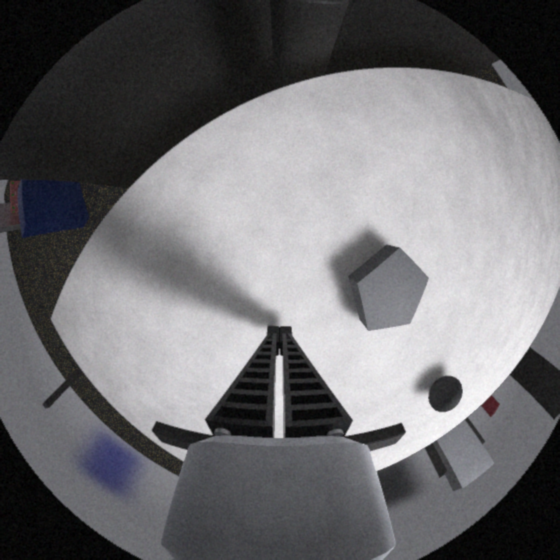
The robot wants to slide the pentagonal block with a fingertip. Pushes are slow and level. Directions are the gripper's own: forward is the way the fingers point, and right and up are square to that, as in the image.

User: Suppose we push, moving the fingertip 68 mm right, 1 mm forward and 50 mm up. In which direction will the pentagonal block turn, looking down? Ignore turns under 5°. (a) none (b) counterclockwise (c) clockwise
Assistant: c
